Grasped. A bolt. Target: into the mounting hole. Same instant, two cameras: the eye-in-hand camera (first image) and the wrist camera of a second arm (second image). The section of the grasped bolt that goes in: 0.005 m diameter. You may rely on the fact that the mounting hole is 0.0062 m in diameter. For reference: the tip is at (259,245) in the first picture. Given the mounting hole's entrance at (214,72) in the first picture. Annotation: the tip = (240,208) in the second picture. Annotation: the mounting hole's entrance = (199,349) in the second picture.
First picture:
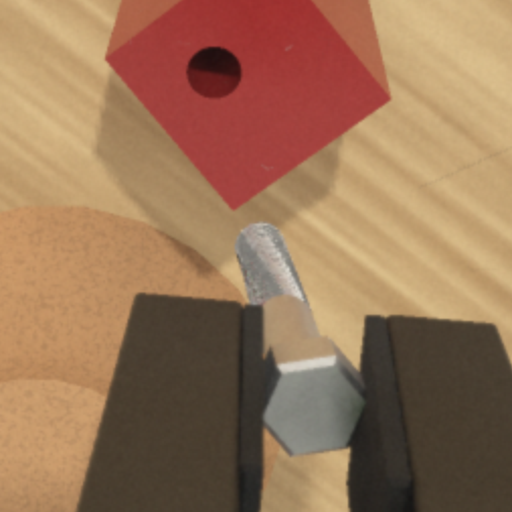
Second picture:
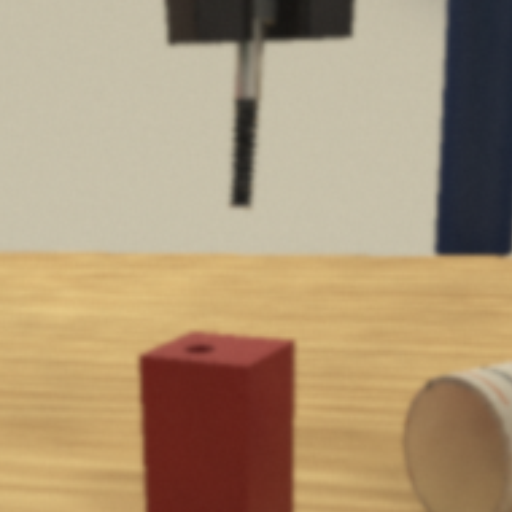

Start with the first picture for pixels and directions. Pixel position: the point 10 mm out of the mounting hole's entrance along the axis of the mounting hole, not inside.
(211,103)

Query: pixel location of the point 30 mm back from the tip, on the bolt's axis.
(303,378)

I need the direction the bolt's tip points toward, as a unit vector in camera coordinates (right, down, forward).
[0.01, -0.26, 0.97]

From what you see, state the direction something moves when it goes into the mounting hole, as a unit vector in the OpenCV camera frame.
[0.12, -0.33, 0.93]

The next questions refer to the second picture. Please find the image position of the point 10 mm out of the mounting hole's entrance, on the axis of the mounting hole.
(198,298)

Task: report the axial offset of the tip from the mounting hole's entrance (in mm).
27.2 mm

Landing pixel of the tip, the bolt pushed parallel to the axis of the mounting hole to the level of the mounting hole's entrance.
(242,354)

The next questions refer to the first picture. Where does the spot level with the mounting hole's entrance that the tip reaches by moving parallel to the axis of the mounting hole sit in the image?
(259,143)

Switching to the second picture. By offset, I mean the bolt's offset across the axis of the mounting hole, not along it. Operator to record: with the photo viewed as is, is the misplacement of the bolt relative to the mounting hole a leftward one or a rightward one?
Rightward

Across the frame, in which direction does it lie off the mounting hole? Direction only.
right

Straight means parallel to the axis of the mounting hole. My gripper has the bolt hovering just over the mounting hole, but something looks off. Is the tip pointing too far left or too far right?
Too far left.

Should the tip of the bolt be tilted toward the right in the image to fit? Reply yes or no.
yes

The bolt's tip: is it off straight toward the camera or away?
Toward, by 7°.

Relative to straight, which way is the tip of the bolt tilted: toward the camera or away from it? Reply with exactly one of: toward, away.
toward

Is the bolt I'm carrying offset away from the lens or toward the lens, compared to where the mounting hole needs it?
It's offset toward the lens.

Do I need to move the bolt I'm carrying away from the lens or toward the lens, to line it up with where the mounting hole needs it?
I need to move it away from the lens.
